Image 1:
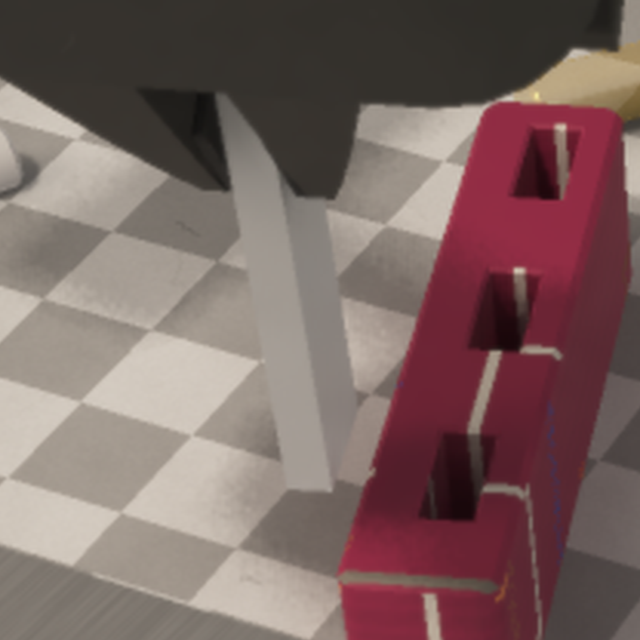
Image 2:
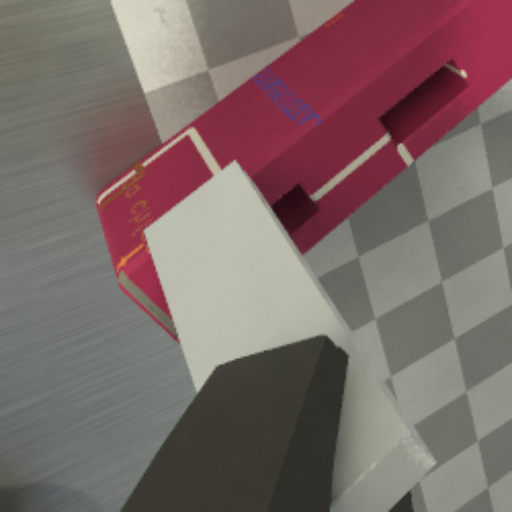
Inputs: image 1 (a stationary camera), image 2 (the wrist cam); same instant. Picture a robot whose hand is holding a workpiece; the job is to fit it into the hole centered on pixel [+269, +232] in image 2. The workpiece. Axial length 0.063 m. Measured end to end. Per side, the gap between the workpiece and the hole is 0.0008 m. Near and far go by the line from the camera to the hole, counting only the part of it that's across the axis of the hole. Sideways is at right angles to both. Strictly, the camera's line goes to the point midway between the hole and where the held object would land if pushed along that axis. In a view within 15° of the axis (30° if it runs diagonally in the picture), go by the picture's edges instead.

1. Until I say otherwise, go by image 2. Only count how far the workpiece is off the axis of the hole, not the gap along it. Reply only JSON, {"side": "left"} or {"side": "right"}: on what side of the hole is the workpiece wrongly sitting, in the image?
{"side": "left"}

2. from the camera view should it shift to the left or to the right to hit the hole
to the right

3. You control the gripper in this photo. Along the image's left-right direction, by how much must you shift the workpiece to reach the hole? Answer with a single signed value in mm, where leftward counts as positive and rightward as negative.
-7.0 mm

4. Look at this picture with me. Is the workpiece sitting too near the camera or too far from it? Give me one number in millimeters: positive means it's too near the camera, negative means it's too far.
+15.6 mm
